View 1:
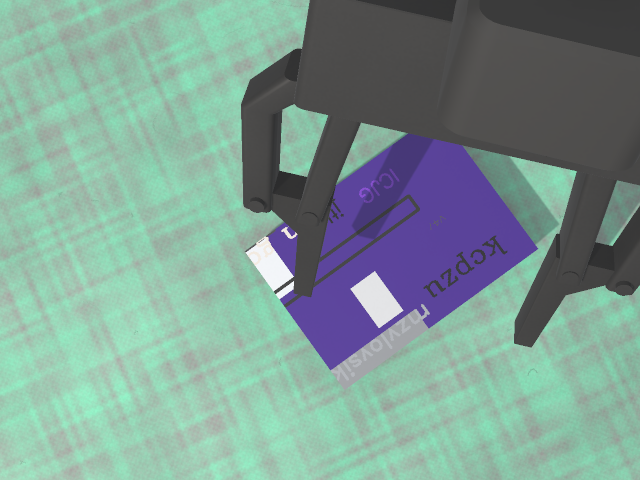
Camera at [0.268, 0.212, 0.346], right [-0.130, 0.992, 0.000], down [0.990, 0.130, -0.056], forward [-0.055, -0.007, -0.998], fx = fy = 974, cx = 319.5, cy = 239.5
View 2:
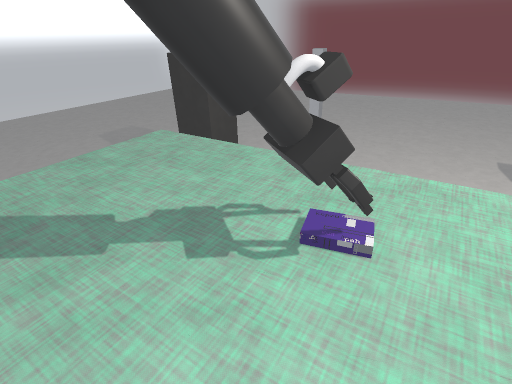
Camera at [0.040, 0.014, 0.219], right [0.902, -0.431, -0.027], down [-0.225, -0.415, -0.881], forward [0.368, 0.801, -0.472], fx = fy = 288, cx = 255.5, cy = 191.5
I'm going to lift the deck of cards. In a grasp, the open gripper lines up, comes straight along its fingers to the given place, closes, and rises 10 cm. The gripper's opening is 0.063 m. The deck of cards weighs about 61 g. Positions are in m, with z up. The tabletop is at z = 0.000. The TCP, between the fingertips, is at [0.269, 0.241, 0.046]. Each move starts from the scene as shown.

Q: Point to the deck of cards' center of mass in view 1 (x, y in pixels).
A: [389, 251]

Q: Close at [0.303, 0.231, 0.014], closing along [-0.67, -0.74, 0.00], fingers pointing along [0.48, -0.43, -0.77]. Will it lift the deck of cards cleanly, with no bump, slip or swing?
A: No

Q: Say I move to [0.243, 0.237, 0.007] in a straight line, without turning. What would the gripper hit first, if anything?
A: The deck of cards

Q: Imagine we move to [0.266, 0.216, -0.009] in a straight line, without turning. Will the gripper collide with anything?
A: Yes.
